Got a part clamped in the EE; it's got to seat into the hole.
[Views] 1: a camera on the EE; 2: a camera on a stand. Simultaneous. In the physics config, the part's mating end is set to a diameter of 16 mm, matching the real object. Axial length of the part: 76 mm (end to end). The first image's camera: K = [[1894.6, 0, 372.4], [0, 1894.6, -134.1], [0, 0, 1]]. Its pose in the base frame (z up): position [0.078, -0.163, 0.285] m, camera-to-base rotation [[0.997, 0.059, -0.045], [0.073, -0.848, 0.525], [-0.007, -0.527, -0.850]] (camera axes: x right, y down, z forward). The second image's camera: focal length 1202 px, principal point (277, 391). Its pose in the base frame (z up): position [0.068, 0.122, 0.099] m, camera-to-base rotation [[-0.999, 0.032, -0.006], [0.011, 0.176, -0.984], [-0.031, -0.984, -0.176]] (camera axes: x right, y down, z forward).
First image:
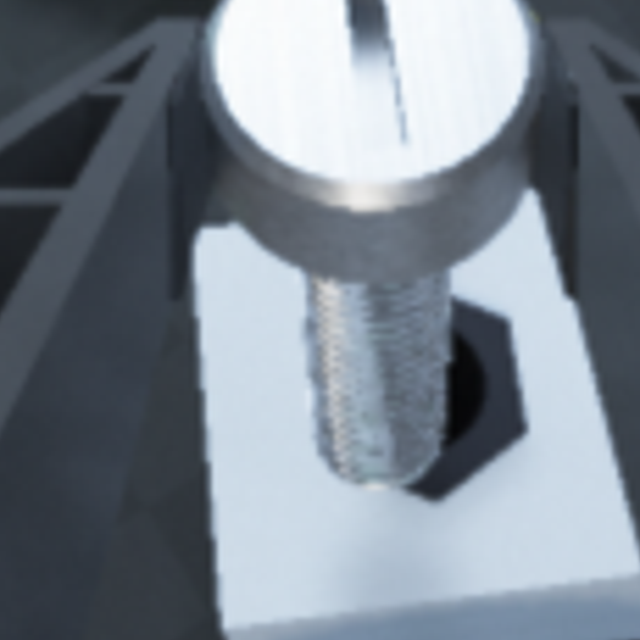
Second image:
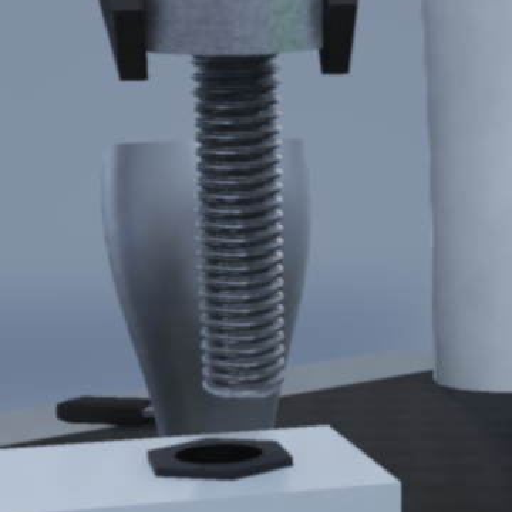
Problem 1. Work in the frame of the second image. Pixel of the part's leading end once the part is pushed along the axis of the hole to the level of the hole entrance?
(245, 442)

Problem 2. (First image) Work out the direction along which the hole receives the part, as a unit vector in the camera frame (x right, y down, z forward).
[0.01, 0.53, 0.85]

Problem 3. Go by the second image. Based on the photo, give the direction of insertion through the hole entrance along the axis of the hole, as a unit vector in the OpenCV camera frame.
[0.03, 0.98, 0.18]

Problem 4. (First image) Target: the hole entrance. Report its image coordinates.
(421, 385)

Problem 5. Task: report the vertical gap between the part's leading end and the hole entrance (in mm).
10.9

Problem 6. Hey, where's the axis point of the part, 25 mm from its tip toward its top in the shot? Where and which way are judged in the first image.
(375, 327)

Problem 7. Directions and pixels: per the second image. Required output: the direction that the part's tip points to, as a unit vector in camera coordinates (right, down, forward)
[0.02, 0.94, 0.34]

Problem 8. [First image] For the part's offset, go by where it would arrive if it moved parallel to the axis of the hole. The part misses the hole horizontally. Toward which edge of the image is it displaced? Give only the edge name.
left

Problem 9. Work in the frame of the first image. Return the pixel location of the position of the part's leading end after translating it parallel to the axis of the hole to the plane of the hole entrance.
(377, 453)

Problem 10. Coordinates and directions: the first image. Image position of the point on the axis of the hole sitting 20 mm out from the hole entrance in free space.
(423, 334)

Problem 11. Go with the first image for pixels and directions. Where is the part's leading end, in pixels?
(377, 429)

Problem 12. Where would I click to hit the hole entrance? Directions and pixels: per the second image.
(218, 453)

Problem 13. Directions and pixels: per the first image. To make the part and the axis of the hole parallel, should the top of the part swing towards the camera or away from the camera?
Towards

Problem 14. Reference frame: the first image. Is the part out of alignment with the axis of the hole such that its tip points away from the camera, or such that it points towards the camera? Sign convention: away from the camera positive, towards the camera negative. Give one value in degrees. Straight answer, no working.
-10

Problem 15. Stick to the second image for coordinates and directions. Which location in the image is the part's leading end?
(243, 386)

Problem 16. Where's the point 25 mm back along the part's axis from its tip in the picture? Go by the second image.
(240, 256)

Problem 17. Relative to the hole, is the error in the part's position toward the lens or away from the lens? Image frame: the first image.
Toward the lens

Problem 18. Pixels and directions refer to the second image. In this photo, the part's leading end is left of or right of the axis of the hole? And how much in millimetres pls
5.2 mm right

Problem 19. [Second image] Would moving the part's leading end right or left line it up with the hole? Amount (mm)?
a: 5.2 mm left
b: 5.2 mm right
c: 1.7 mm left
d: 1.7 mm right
a
